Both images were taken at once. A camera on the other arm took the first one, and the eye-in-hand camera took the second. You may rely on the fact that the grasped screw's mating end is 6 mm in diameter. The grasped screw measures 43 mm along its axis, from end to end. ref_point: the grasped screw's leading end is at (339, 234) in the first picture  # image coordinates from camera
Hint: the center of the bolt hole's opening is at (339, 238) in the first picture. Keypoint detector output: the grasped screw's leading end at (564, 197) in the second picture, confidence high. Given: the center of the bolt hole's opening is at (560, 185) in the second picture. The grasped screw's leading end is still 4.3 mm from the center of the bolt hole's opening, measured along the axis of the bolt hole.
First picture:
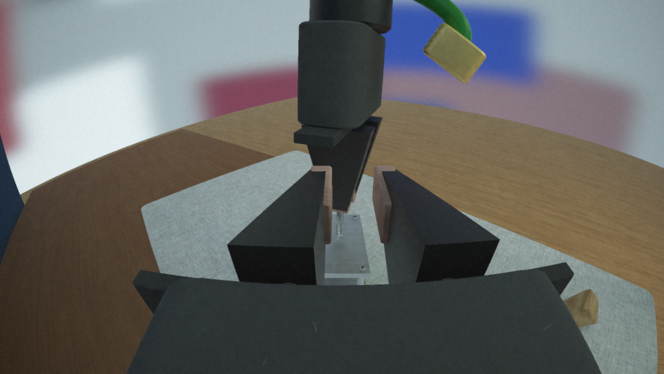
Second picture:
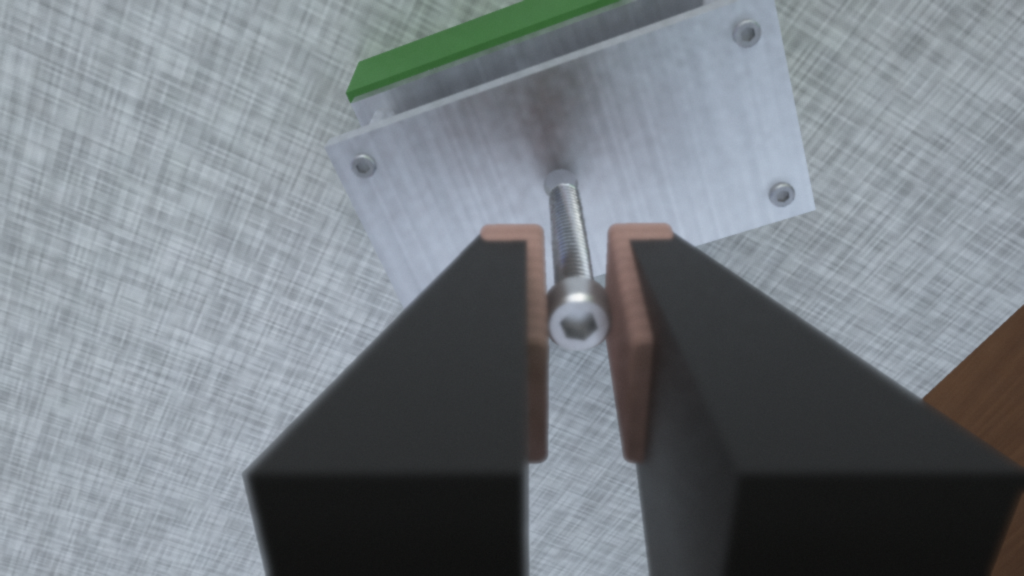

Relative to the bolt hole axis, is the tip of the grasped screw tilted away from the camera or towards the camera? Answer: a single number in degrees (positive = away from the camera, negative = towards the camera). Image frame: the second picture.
-1

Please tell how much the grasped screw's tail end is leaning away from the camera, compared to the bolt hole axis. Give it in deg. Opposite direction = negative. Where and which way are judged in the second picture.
1

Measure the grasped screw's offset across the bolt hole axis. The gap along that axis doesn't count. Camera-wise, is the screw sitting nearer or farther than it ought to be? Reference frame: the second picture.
farther

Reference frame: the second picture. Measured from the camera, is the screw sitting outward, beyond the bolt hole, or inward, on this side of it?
Outward

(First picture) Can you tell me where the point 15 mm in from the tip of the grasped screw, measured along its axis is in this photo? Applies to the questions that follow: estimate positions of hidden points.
(339, 219)

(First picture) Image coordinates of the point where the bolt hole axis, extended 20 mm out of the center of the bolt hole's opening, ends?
(340, 218)

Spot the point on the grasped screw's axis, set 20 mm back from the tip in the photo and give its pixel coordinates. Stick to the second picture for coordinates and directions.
(570, 248)

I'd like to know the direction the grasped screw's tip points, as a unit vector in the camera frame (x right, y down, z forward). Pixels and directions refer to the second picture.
[0.01, -0.50, 0.86]

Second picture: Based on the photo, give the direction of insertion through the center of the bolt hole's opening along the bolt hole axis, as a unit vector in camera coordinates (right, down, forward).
[0.02, -0.50, 0.87]

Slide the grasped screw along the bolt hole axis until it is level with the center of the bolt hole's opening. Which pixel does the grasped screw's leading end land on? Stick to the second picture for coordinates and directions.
(563, 188)

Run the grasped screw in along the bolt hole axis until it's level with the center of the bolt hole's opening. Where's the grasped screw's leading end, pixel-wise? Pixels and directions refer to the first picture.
(338, 238)
